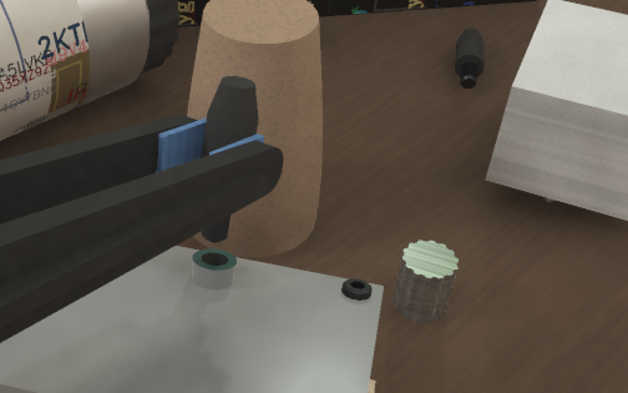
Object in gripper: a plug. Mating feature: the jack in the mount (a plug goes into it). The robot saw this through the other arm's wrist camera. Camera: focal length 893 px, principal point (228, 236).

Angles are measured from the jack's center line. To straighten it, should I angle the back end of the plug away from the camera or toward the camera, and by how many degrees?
Away from the camera, 3 degrees
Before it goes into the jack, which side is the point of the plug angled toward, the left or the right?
It's angled toward the left.
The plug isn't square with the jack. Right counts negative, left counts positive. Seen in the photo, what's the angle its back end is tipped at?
-3°
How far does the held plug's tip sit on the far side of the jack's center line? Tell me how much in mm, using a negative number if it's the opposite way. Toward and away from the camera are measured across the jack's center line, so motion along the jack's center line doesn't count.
2.6
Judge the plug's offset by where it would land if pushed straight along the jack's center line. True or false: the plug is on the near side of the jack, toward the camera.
False
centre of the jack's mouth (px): (214, 259)
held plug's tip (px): (213, 237)
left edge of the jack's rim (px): (200, 257)
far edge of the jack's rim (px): (215, 252)
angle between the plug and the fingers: 90 degrees
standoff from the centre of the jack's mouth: 3.6 mm
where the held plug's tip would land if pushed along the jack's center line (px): (212, 253)
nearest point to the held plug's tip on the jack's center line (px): (216, 243)
